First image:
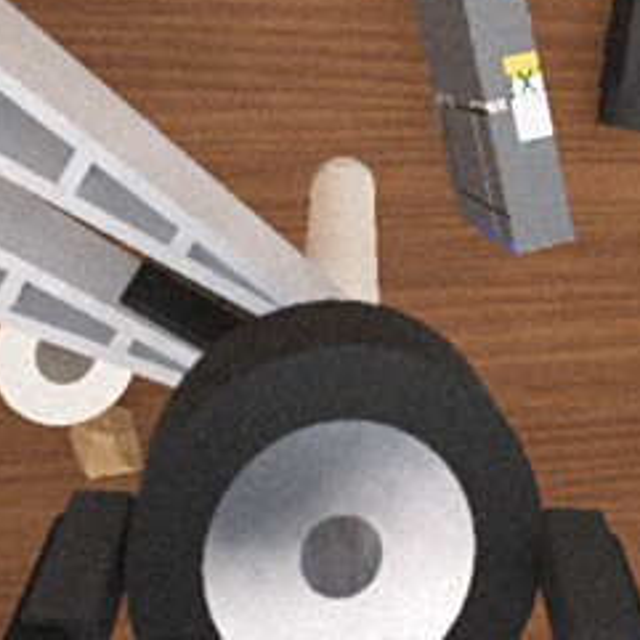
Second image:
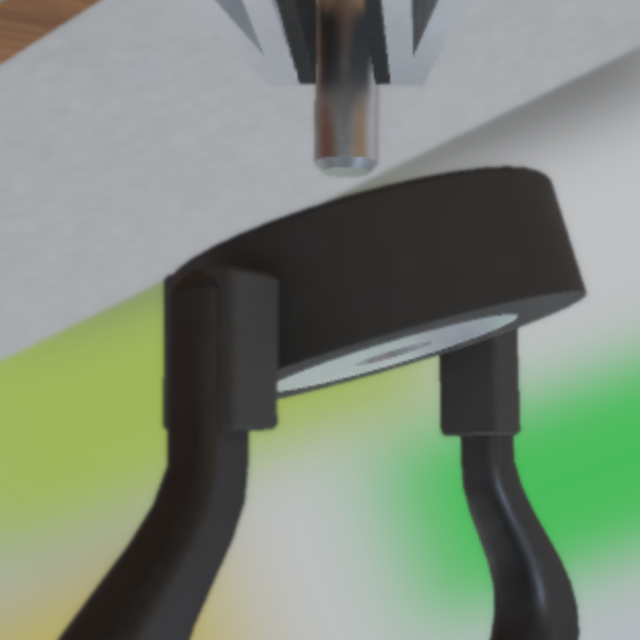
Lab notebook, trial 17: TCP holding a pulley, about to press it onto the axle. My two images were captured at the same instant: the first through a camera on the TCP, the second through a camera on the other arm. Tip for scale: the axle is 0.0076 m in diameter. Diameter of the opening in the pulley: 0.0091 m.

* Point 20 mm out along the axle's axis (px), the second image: (344, 344)
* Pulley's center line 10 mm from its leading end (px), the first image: (337, 531)
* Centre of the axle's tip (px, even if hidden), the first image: (333, 444)
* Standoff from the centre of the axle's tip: 8 mm
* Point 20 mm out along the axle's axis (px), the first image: (328, 586)
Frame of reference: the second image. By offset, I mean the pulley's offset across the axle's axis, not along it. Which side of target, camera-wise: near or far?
Near.
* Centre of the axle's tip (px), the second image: (346, 172)
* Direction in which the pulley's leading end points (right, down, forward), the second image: [-0.29, -0.95, 0.11]
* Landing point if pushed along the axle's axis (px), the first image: (329, 431)
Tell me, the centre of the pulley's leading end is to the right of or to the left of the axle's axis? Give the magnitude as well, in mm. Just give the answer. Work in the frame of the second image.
Right, 1 mm
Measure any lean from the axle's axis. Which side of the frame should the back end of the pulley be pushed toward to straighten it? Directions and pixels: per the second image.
Left
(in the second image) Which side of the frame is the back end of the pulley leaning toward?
Right
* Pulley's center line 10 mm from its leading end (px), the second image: (382, 318)
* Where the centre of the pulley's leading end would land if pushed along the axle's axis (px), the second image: (358, 169)
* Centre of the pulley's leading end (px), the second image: (358, 235)
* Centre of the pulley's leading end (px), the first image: (327, 478)
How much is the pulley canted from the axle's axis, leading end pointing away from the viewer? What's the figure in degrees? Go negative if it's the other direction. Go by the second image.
1
